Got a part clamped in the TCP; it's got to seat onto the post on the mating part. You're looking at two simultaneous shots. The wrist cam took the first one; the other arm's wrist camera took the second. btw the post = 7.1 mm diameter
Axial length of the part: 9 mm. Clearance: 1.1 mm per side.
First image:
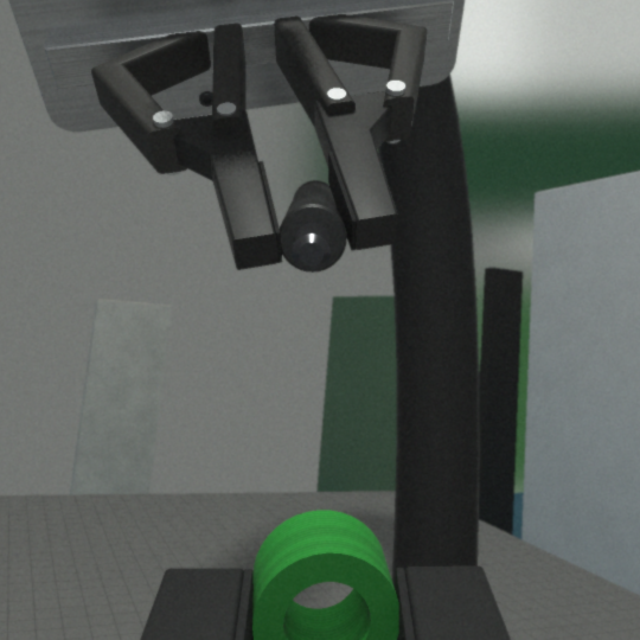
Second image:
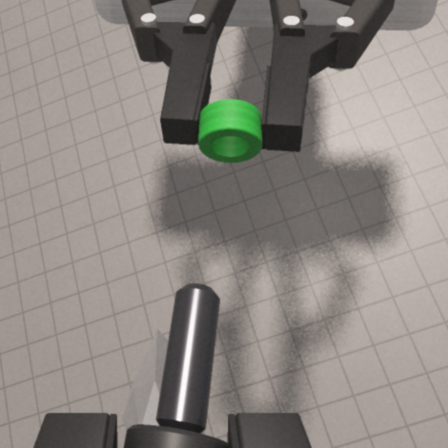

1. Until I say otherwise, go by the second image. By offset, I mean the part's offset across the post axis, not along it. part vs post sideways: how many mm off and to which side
2.5 mm, right

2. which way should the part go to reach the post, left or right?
left

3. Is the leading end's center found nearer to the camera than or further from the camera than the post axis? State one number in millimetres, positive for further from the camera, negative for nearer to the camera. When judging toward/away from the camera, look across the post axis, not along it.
+30.7

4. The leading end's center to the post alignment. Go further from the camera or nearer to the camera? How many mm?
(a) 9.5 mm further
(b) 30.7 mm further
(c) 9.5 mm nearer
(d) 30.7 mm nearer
d

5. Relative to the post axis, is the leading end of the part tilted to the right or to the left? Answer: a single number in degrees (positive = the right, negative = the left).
+5

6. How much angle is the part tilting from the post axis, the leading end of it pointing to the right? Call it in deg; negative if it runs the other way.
+5
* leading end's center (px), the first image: [319, 571]
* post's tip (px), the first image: [311, 254]
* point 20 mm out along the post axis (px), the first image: [309, 275]
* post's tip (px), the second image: [199, 288]
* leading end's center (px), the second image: [230, 146]
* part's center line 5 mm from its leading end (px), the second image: [230, 130]
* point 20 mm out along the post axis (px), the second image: [213, 178]
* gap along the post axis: 46.5 mm
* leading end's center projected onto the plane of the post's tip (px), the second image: [206, 340]
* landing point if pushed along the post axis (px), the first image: [319, 419]
